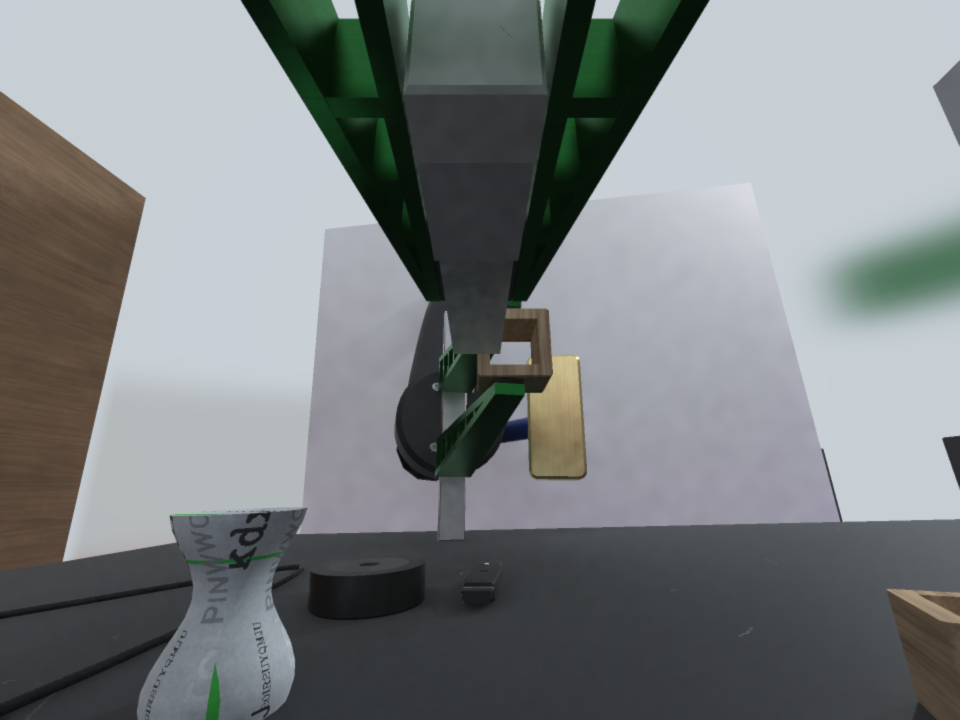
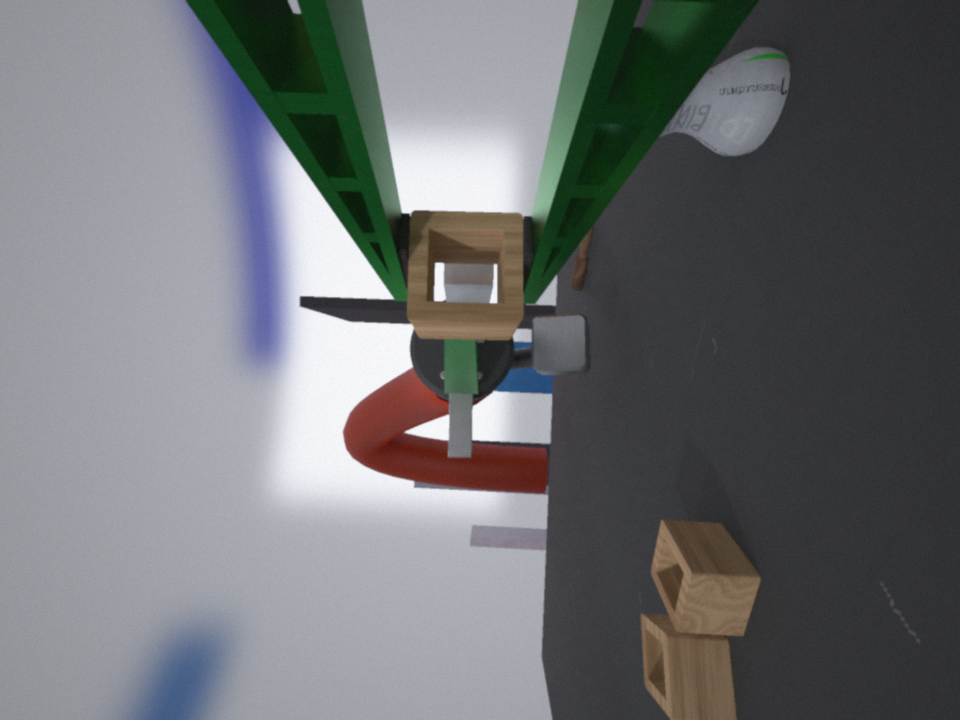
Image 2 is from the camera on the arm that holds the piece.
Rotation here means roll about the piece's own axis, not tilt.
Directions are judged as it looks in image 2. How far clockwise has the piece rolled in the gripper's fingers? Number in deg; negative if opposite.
0
